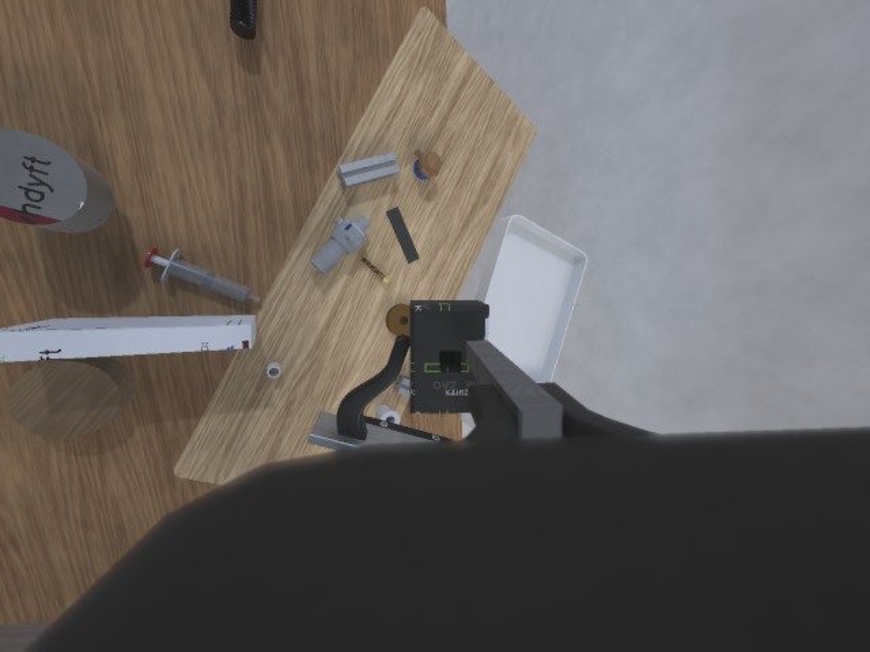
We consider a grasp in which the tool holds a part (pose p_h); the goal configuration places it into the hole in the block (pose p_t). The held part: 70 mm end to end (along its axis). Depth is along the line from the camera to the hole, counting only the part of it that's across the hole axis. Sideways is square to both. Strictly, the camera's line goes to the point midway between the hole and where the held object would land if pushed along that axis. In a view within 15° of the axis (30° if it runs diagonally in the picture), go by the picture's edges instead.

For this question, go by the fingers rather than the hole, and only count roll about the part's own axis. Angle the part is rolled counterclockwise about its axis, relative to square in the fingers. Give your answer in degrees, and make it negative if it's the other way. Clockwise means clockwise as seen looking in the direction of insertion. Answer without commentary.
1
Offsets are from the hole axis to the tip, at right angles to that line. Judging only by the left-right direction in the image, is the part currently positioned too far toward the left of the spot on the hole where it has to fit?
No
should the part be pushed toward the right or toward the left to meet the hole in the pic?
toward the left
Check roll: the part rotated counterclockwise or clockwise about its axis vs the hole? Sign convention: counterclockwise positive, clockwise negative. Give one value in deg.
3
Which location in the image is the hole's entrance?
[450, 361]
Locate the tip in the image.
[476, 350]
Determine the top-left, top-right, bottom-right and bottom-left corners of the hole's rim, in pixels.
[439, 351], [461, 351], [461, 372], [439, 372]
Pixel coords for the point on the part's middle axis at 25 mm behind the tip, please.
[490, 367]
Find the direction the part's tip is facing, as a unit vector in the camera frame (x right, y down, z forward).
[-0.04, -0.15, 0.99]
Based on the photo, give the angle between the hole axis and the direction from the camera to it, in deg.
17
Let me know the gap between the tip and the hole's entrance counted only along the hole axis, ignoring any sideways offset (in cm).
0.6
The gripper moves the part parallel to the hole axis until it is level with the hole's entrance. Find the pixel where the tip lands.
[474, 347]
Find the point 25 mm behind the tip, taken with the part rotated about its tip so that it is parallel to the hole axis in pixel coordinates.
[489, 368]
